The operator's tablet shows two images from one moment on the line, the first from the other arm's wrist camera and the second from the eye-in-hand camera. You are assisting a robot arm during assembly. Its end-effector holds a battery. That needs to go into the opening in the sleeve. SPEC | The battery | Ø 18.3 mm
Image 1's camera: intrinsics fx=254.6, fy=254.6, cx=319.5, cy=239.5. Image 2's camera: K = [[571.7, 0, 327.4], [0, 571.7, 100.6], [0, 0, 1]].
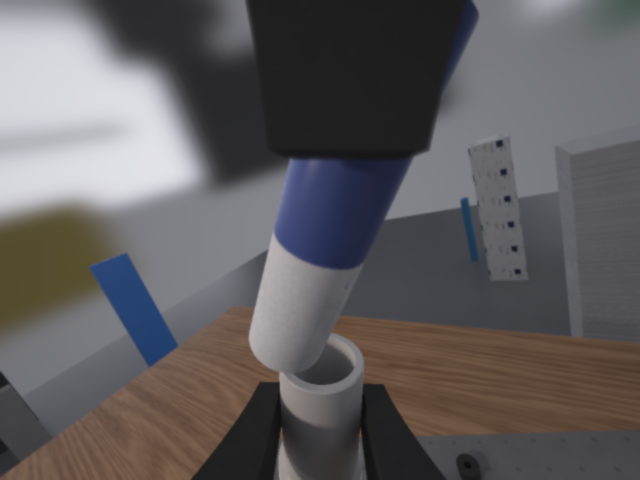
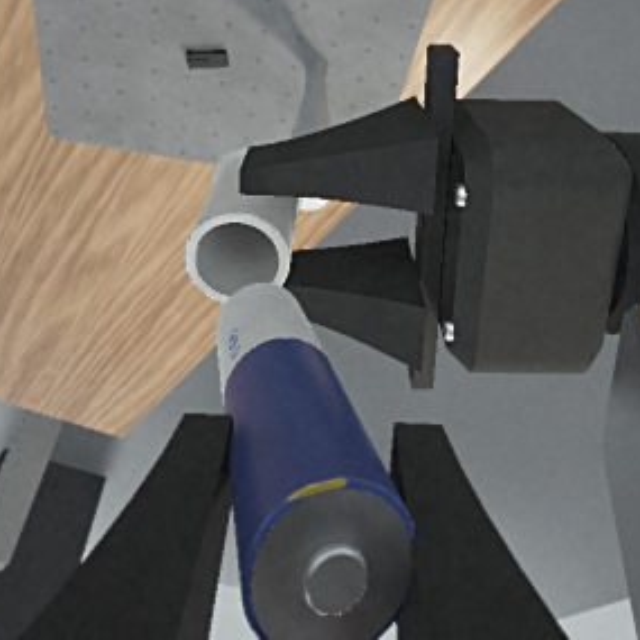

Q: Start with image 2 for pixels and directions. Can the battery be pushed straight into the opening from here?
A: No. Swing the battery's rear end 9 degrees left and 20 degrees farther from the camera, pivoting on its tip. Shift the battery 8.3 mm left and 6.9 mm closer to the camera. Then guide it straight in.
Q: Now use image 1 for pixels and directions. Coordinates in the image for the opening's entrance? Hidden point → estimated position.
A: (321, 357)
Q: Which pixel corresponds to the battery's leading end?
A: (286, 338)
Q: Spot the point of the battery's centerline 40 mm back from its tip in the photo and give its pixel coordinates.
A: (339, 187)
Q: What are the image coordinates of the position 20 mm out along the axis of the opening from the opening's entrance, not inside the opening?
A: (322, 293)
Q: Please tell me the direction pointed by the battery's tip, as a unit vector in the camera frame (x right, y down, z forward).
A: [-0.29, 0.83, 0.48]
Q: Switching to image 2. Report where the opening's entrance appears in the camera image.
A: (236, 260)
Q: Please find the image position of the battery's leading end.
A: (260, 325)
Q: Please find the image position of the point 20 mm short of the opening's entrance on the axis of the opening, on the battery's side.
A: (219, 318)
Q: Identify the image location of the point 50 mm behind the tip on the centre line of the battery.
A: (305, 477)
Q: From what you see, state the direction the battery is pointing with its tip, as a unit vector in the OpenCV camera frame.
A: [-0.23, 0.01, 0.97]
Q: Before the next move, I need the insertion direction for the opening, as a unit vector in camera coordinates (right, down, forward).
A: [0.01, -0.28, 0.96]
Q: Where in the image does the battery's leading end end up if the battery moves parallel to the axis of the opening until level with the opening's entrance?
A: (266, 294)
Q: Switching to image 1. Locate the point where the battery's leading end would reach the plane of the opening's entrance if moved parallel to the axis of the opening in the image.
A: (288, 374)
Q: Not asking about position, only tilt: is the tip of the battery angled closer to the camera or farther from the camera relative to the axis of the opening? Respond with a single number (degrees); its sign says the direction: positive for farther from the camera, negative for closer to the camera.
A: 15
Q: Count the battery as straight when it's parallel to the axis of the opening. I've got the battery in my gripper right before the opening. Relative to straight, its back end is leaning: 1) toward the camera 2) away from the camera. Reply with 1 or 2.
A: 1
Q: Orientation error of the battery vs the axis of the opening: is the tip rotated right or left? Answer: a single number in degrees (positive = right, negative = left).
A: -15
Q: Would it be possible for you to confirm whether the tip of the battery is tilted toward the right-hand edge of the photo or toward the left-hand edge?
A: It is tilted toward the left-hand edge.
